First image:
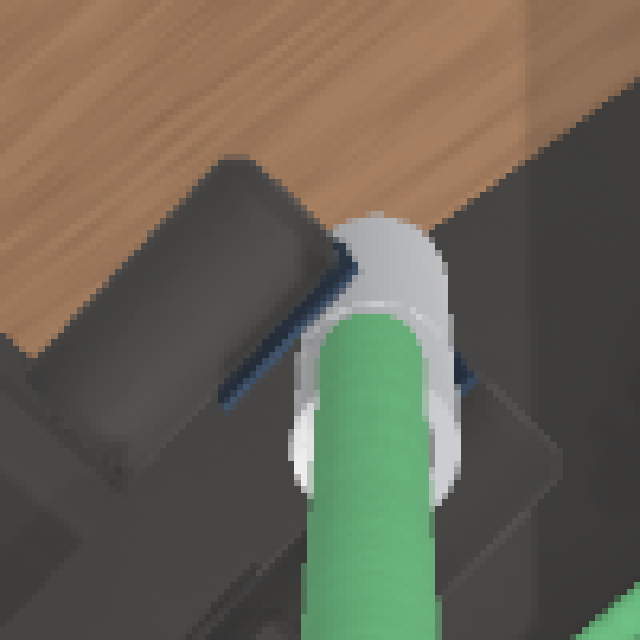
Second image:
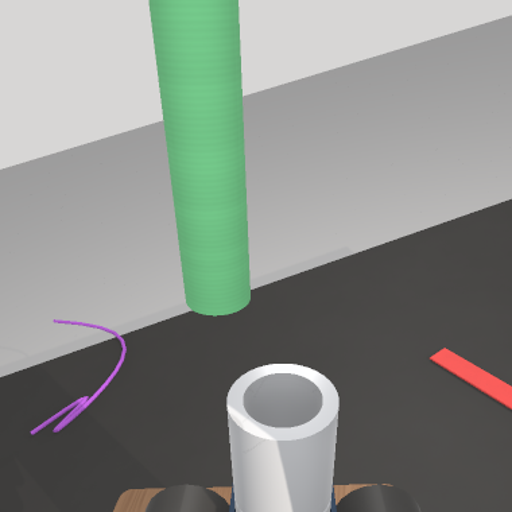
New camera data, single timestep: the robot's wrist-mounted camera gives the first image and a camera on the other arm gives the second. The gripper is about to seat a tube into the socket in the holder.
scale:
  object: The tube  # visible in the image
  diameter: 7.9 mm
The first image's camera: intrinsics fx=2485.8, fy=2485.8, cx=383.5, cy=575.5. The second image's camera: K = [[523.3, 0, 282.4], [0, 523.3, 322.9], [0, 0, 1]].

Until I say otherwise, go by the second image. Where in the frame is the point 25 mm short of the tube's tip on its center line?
(200, 73)

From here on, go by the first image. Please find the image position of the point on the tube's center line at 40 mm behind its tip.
(370, 587)

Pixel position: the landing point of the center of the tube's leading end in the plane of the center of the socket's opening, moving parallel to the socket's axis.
(371, 320)

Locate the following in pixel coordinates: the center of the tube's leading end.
(371, 362)

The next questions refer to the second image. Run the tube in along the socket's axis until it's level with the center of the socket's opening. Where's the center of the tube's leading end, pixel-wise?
(223, 360)

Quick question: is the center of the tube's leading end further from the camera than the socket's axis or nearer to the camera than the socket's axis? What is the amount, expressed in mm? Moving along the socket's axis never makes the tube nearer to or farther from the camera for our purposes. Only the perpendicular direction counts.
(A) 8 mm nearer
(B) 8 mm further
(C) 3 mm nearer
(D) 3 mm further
B

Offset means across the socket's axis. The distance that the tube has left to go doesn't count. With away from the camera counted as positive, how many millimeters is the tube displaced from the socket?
8 mm

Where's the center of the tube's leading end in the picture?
(218, 297)

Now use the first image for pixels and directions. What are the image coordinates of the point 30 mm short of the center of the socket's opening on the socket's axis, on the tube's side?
(376, 611)

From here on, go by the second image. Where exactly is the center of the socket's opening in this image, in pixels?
(282, 398)

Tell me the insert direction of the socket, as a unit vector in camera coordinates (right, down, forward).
[0.00, 0.82, 0.57]

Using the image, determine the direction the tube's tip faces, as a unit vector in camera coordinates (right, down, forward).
[0.00, 0.82, 0.57]

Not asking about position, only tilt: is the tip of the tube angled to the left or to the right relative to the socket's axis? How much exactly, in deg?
0.0°

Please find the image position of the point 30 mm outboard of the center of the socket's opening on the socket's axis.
(282, 146)

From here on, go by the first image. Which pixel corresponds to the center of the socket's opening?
(376, 450)
